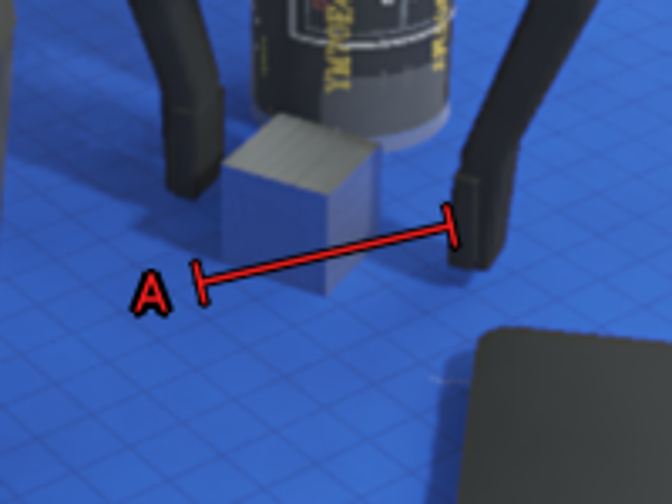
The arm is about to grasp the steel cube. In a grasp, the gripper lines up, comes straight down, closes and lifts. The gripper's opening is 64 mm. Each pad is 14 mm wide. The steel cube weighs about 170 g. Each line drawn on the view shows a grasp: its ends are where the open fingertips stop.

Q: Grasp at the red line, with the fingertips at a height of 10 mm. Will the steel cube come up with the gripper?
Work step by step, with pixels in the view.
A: Open fingertips: [199, 282] and [450, 225]
Way in: clear.
The fingers overlap it by 18 mm from their tips.
They meet a corner or a slope.
That's too steep for friction to hold.
Answer: No
